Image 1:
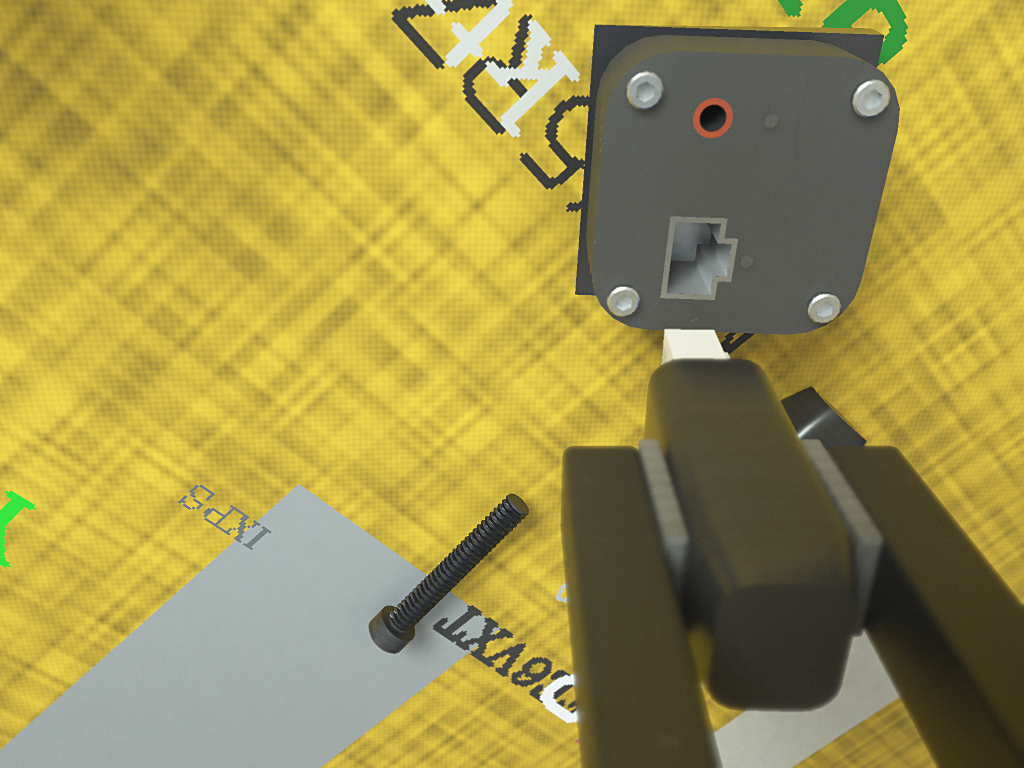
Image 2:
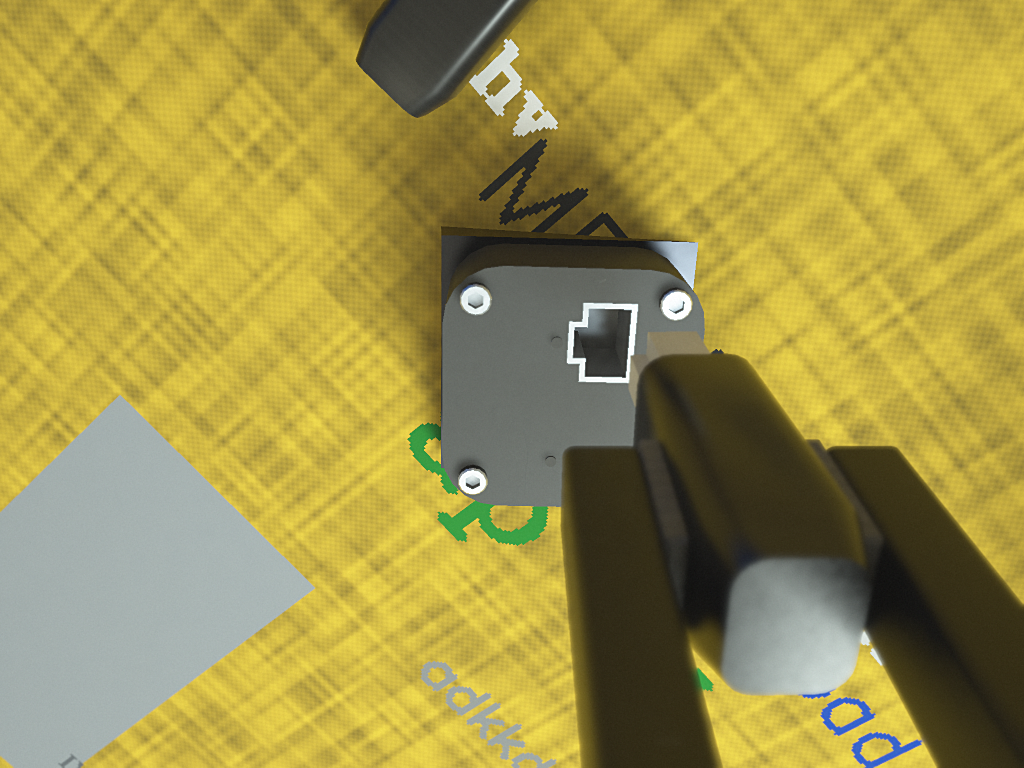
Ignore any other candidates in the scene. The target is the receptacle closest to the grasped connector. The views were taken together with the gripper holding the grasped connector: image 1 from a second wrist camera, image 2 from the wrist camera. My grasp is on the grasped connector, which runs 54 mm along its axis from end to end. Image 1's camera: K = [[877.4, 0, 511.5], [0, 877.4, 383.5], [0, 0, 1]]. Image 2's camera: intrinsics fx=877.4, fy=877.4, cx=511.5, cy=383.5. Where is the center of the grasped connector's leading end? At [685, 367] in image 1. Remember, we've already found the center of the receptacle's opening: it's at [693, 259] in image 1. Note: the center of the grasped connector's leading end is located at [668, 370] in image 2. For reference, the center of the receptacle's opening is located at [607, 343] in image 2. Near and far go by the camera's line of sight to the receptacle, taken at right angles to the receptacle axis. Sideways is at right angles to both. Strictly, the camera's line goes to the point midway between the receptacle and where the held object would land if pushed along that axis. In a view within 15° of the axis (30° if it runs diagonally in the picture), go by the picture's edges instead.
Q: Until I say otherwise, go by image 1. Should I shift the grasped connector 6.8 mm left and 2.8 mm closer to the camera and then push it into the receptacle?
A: No. That move goes the wrong way. Tilt the grasped connector's rear end 2 deg farther from the camera, pivoting on its tip. Move the grasped connector 6.8 mm right and 2.8 mm closer to the camera. Then slide it straight in.
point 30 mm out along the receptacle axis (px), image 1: [730, 341]
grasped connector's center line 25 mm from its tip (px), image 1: [717, 464]
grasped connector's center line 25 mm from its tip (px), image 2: [711, 458]
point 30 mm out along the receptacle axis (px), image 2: [633, 415]
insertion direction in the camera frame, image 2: [-0.01, -0.37, 0.93]
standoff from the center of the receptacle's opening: 27.2 mm
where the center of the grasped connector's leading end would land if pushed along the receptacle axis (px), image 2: [639, 312]
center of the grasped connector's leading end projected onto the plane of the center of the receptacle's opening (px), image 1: [659, 290]

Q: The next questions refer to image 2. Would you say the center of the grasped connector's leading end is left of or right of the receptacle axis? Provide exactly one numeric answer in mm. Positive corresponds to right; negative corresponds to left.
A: 6.8
